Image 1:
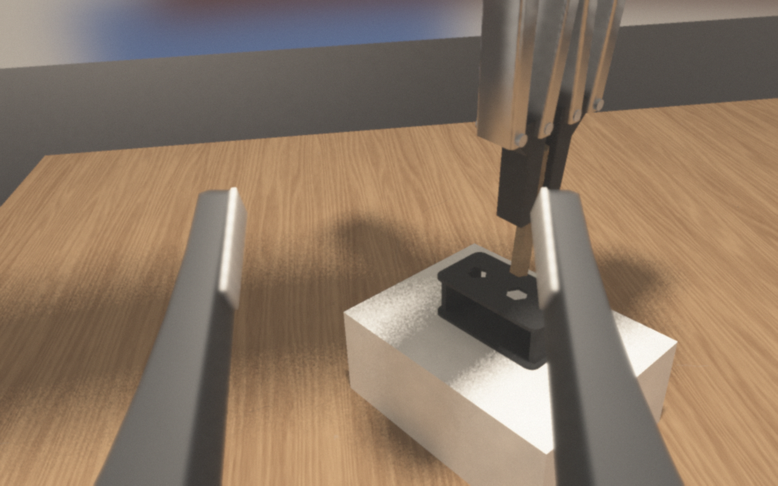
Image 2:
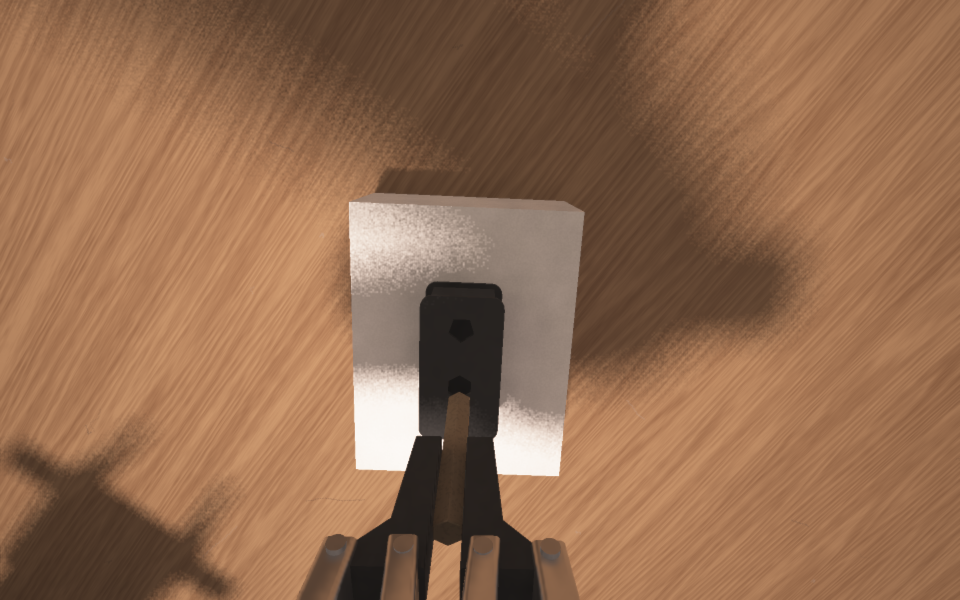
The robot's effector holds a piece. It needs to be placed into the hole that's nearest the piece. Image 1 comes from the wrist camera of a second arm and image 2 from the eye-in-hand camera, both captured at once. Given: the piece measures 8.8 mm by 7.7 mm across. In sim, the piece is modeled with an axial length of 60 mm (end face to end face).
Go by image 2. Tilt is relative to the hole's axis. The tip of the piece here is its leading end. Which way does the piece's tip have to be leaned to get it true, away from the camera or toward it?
Away

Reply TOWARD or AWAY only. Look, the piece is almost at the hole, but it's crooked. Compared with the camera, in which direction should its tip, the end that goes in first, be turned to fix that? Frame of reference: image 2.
AWAY

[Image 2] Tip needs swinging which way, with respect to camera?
Away from the camera.
